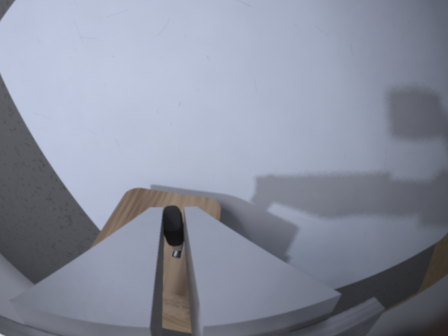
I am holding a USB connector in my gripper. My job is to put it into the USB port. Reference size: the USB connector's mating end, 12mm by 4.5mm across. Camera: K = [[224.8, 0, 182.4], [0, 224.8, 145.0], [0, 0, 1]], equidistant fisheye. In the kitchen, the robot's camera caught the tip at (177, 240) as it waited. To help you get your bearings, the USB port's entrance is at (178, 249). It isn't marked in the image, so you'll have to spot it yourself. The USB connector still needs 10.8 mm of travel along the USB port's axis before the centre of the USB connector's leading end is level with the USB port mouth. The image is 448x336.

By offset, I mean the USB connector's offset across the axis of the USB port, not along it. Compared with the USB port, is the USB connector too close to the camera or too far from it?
Too close
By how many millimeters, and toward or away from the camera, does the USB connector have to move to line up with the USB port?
2.1 mm away from the camera.
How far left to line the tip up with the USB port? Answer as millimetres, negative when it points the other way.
-0.5
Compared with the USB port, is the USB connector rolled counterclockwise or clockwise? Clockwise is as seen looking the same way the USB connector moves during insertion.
Counterclockwise
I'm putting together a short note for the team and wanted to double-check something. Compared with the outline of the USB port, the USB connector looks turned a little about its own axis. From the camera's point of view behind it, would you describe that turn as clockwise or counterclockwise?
Counterclockwise
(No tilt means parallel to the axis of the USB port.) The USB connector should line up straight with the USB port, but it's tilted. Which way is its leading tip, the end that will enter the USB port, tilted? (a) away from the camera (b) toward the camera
a
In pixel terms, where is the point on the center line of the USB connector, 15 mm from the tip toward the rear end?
(174, 230)
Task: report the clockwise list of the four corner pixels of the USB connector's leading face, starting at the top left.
(172, 230), (180, 230), (182, 250), (173, 251)
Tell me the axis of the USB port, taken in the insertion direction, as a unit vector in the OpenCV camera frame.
[-0.01, 0.89, 0.46]
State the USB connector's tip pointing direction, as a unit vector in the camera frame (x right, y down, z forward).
[0.06, 0.69, 0.72]
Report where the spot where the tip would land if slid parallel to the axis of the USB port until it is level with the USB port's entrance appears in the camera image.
(177, 251)
